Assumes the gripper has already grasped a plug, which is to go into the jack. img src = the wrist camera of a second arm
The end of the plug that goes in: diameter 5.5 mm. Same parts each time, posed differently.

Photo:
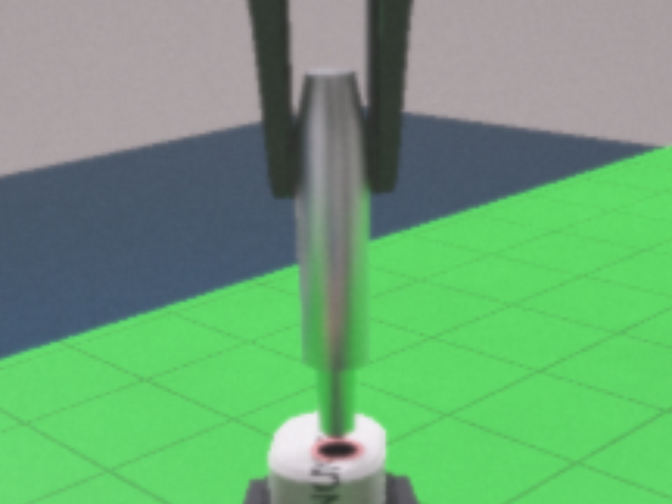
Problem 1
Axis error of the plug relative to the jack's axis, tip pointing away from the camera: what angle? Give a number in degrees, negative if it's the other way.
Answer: 0.0

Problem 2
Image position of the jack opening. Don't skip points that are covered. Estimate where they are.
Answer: (337, 449)

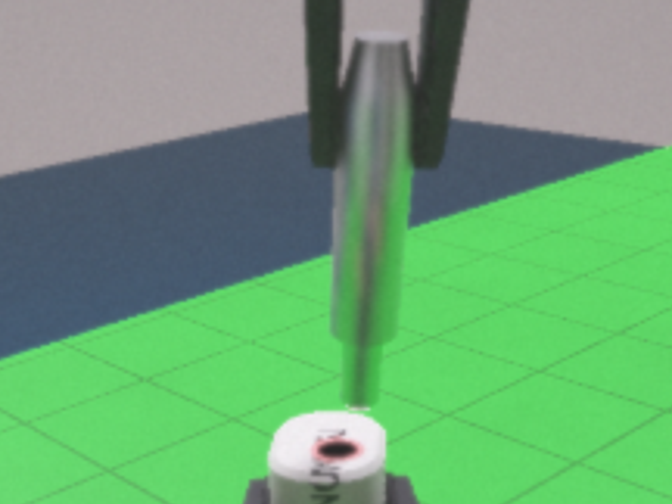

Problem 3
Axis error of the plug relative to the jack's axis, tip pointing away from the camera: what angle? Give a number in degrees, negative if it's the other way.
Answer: 5.8

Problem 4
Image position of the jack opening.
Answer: (337, 449)

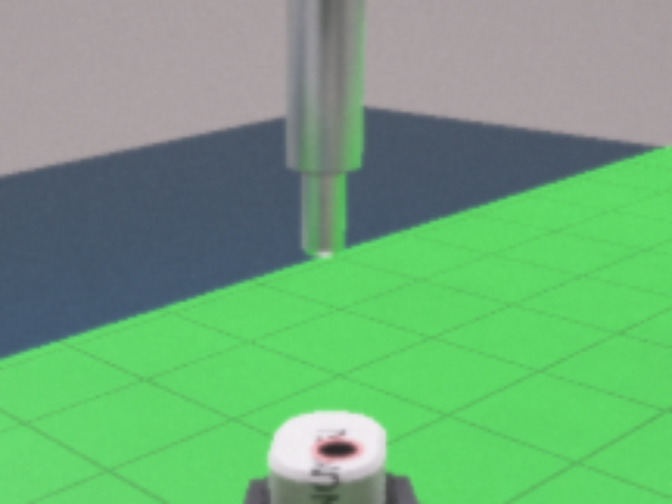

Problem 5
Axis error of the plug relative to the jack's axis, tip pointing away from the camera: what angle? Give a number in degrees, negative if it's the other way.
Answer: 0.2

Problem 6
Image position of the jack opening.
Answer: (337, 449)

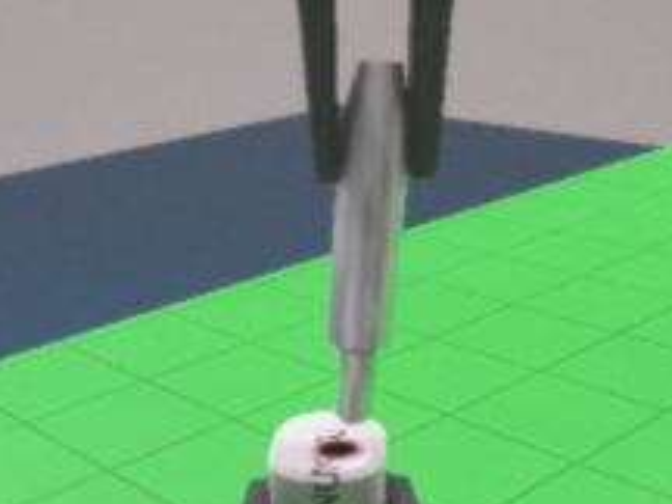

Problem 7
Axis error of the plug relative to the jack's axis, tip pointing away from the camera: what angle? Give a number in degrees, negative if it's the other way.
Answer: -10.2

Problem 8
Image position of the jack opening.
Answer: (337, 449)

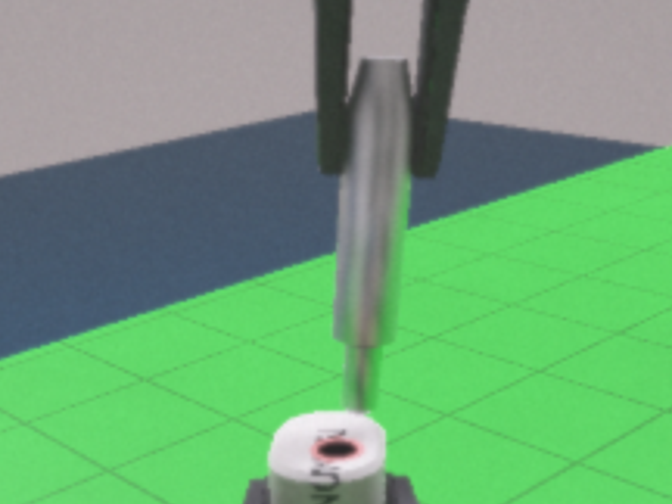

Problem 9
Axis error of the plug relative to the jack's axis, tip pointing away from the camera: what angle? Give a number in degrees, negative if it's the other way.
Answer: -2.9

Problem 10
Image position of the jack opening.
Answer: (337, 449)

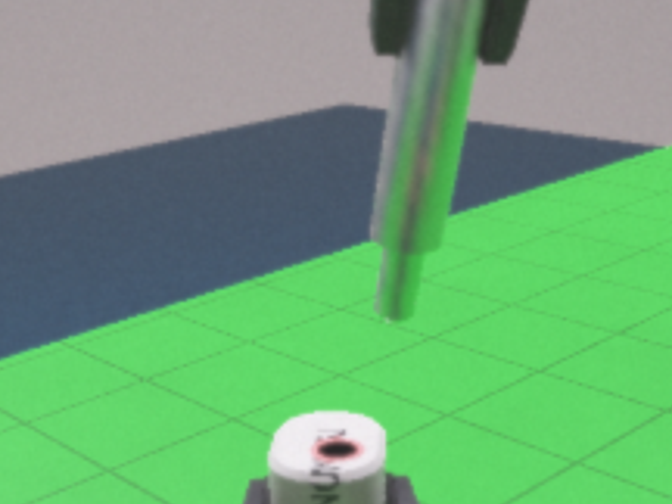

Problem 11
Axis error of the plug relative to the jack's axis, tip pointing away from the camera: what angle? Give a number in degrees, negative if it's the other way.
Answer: 9.2

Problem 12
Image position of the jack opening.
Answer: (337, 449)

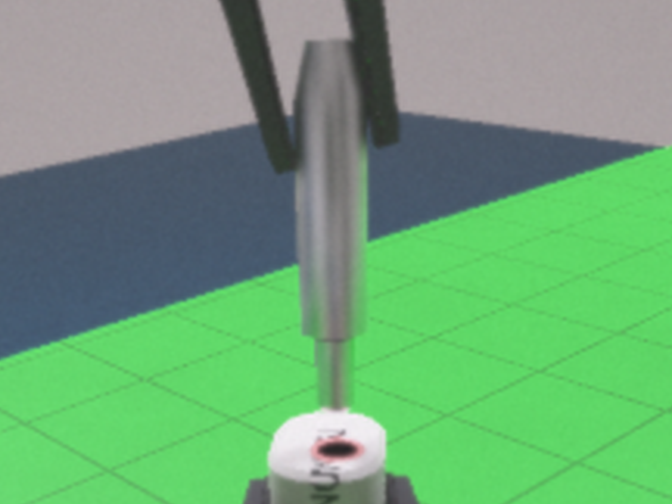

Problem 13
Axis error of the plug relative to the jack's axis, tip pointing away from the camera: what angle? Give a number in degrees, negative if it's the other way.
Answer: -5.8

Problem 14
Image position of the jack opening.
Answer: (337, 449)

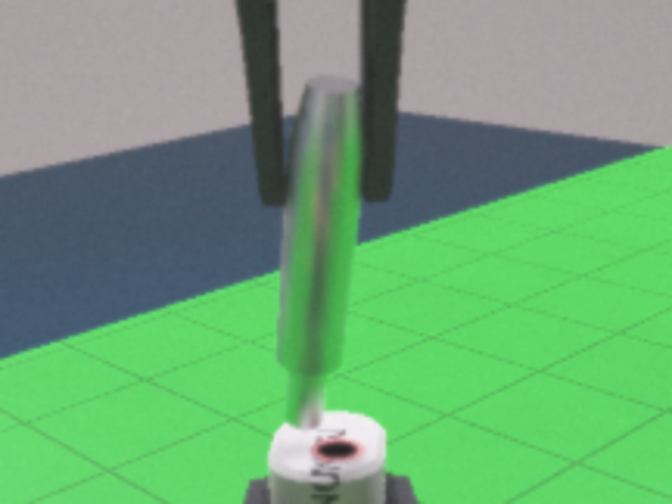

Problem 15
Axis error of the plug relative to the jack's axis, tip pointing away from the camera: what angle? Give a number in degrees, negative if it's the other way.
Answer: 10.6

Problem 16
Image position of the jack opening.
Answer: (337, 449)
